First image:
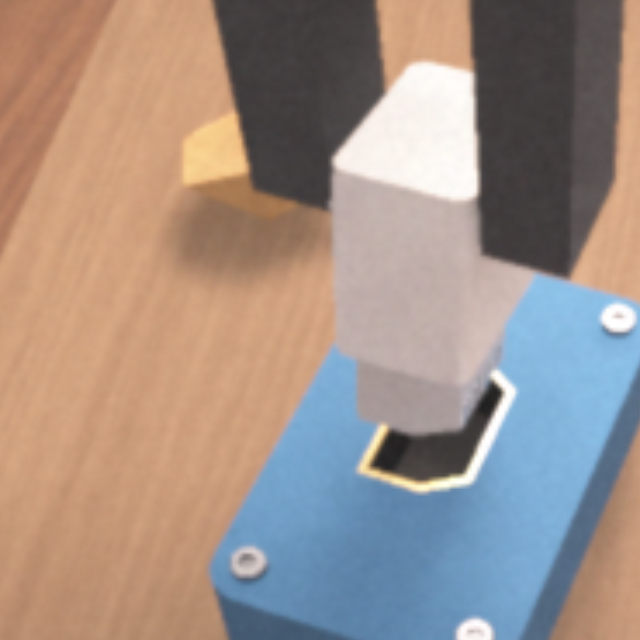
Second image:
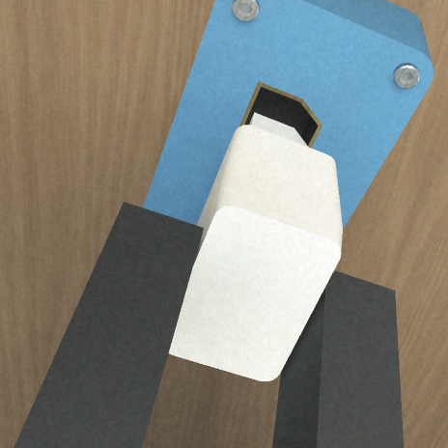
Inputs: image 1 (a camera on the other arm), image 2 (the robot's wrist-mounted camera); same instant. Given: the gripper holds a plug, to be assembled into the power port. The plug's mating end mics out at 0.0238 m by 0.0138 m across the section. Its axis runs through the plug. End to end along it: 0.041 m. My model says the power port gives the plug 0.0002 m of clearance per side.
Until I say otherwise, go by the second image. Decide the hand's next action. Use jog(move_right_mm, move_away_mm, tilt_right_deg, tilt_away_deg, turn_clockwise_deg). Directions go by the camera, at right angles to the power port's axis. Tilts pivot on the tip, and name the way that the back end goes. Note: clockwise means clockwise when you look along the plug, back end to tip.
jog(0.3, -1.0, -1, 11, 0)
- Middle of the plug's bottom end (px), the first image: (436, 381)
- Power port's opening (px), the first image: (442, 420)
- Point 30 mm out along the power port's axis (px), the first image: (434, 278)
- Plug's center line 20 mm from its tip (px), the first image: (438, 265)
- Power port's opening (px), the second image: (272, 144)
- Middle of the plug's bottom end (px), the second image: (265, 175)
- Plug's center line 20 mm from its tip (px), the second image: (258, 226)
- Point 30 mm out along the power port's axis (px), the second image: (255, 239)
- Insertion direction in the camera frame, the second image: [0.01, -0.58, 0.82]
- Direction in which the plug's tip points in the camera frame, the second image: [-0.05, -0.42, 0.91]
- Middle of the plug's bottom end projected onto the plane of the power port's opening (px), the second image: (270, 148)
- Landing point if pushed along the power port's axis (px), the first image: (439, 425)

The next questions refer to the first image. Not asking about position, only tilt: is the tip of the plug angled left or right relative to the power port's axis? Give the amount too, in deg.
3.5° left

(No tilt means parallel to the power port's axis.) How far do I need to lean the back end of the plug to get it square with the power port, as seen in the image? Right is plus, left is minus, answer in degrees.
-3.5°
